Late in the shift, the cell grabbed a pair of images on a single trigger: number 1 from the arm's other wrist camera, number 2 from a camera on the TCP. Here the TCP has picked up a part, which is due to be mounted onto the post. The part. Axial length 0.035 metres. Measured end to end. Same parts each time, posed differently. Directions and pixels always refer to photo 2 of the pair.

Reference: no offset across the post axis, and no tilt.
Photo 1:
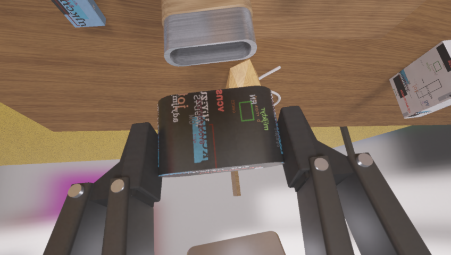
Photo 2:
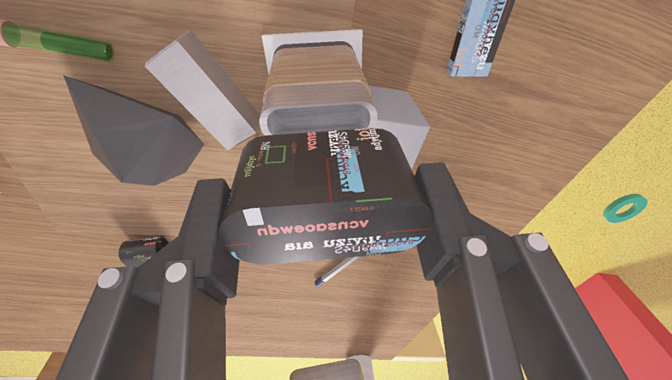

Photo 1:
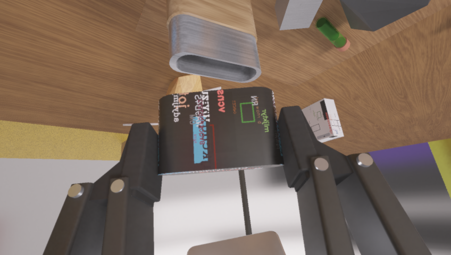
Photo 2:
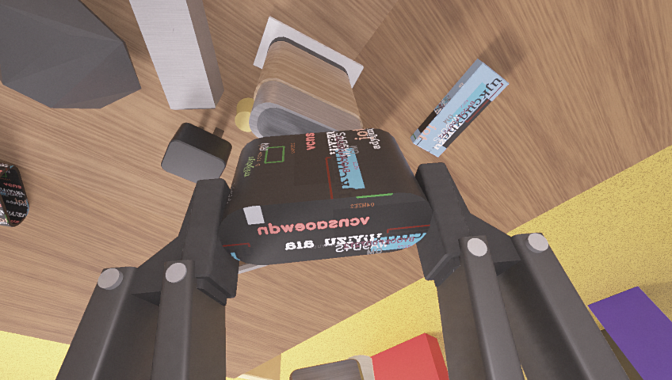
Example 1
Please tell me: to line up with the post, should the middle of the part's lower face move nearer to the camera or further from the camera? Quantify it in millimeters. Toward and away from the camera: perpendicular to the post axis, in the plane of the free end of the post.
further, 1.0 mm

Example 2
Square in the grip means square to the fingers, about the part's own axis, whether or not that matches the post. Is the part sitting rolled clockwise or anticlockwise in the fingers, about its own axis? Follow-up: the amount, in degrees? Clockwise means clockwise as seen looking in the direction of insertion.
0.0°

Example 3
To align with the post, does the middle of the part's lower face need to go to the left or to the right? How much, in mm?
left, 2.8 mm

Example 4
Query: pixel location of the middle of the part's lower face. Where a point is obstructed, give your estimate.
(320, 160)

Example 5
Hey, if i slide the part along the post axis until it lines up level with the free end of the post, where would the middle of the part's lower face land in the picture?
(318, 137)

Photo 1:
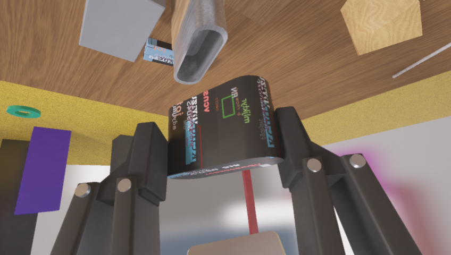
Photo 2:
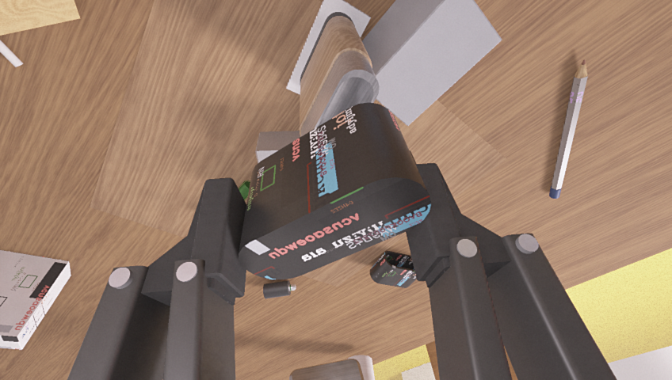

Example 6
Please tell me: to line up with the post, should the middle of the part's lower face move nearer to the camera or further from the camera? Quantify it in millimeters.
further, 2.6 mm

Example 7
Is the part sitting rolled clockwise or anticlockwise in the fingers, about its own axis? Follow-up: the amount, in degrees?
anticlockwise, 30.3°

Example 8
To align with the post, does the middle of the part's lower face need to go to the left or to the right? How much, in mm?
right, 7.2 mm

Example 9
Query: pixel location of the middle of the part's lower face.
(321, 157)

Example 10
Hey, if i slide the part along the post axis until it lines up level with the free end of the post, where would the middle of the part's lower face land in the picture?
(319, 122)
